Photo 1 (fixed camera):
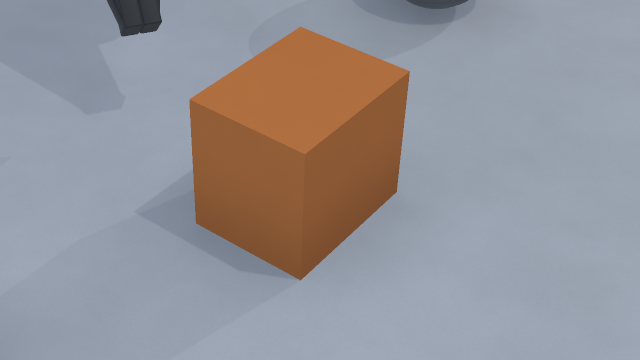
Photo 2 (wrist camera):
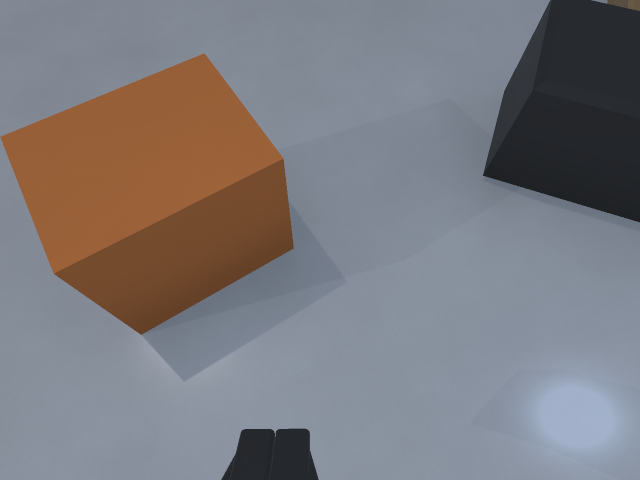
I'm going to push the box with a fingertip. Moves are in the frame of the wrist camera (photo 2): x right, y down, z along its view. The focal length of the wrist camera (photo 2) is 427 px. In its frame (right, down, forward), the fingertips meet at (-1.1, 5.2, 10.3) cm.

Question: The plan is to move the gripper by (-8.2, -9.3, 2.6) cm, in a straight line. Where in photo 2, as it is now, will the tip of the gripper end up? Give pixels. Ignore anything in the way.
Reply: (15, 105)

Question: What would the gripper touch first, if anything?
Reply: The box

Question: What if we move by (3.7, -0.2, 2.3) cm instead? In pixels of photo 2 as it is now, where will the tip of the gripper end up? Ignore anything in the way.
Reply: (409, 409)
